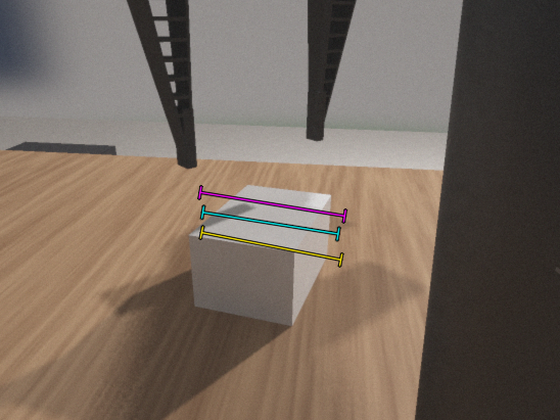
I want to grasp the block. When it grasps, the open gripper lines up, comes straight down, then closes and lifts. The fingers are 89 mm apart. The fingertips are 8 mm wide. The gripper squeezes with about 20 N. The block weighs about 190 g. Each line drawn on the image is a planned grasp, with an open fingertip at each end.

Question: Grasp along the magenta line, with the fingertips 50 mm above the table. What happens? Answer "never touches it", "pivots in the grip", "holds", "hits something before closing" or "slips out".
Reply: never touches it
